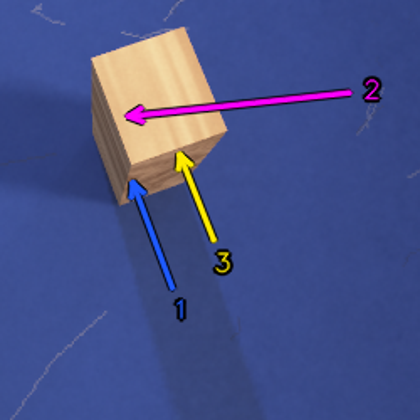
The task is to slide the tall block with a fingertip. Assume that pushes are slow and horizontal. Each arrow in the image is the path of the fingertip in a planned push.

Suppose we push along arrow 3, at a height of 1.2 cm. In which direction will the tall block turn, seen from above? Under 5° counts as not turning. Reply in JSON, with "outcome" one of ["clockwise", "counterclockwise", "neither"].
{"outcome": "counterclockwise"}
